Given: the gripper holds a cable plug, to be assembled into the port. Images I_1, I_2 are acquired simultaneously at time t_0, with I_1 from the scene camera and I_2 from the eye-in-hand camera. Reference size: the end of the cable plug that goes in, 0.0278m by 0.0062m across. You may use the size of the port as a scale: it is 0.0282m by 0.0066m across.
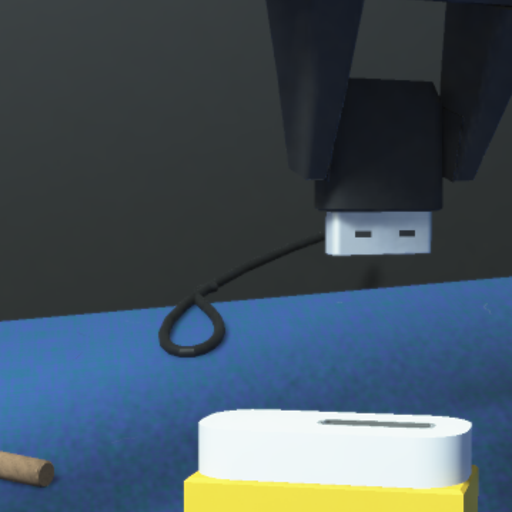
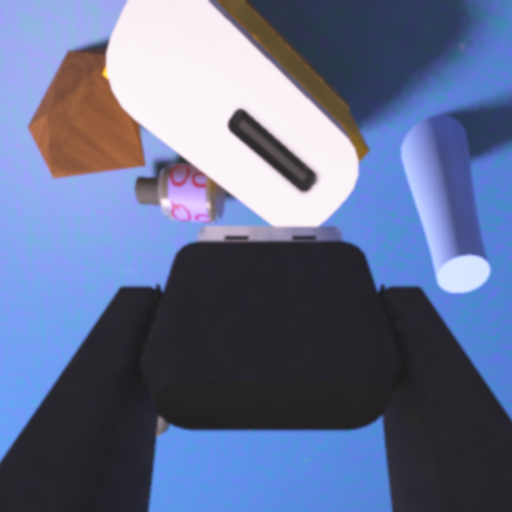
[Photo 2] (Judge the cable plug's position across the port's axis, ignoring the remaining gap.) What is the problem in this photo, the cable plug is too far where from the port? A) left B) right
A
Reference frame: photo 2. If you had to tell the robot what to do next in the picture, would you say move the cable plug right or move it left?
I'd say move it right.
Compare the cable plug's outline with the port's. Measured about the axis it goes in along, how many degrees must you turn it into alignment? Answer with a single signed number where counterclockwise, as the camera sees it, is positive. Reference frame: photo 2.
-39.3 degrees
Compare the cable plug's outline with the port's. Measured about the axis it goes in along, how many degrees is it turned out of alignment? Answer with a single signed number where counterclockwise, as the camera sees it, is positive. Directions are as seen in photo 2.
+39.3 degrees
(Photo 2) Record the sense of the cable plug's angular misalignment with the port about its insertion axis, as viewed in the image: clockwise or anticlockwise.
anticlockwise
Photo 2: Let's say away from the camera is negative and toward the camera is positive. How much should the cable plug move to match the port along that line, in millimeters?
+2.7 mm
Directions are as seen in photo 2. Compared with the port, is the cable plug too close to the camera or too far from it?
Too far
